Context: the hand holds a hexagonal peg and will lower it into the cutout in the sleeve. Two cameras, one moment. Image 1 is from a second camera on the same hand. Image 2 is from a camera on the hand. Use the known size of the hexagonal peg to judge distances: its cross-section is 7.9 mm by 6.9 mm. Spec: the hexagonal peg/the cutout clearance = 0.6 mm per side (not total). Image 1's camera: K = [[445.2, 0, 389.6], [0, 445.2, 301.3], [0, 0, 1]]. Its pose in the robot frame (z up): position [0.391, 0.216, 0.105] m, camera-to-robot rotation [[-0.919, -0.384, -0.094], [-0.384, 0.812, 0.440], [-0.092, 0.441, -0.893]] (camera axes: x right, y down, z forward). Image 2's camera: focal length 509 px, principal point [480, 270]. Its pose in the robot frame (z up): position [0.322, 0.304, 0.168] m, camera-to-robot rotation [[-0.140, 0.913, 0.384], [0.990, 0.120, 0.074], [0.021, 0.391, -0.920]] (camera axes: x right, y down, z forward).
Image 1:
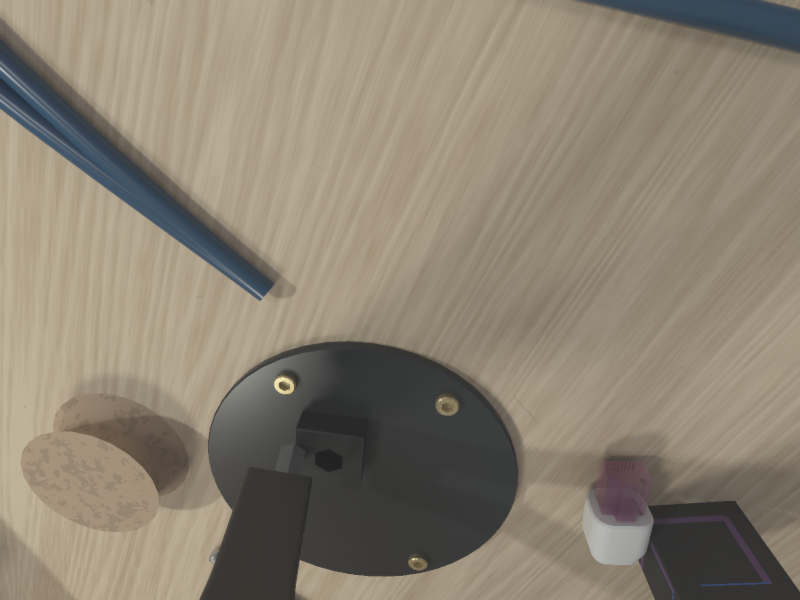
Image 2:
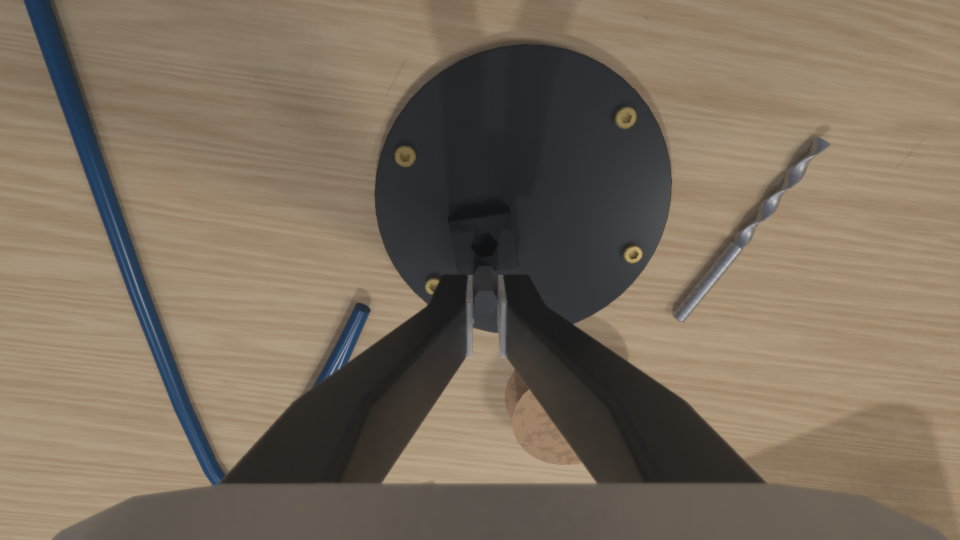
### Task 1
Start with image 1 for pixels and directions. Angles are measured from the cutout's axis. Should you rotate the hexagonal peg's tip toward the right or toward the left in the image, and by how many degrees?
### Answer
Toward the right, 6°
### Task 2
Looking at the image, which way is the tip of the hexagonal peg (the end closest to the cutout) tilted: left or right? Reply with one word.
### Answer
left
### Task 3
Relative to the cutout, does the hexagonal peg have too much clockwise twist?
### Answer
Yes.
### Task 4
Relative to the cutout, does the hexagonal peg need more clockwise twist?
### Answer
No.
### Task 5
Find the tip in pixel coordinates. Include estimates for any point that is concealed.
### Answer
[292, 453]
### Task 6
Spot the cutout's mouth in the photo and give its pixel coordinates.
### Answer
[328, 460]
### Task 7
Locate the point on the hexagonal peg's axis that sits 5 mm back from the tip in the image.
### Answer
[289, 467]
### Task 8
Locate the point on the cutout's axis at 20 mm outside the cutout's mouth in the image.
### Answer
[311, 521]
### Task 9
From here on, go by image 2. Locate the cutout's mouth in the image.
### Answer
[484, 245]
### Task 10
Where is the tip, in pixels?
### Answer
[484, 275]
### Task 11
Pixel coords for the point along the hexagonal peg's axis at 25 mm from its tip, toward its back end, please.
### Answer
[485, 301]
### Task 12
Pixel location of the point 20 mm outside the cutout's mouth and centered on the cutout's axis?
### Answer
[486, 269]
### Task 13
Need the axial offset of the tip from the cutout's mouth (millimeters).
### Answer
0.6 mm
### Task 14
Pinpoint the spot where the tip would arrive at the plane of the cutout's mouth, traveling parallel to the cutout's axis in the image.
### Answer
[484, 275]
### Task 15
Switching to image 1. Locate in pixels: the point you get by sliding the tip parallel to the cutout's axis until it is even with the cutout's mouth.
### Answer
[292, 452]
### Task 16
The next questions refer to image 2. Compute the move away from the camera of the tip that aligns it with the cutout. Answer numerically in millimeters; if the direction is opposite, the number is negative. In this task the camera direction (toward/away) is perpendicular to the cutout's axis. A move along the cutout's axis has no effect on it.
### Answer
-10.6
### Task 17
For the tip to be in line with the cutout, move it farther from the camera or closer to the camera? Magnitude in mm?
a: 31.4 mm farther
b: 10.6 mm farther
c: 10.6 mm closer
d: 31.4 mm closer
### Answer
c
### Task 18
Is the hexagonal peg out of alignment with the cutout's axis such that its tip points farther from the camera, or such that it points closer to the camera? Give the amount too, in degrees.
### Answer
farther, 7°
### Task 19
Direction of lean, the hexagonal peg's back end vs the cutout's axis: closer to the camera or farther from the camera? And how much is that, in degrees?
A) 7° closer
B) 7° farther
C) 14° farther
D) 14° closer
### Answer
A
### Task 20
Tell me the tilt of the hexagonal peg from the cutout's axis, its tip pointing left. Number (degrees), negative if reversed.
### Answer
-1
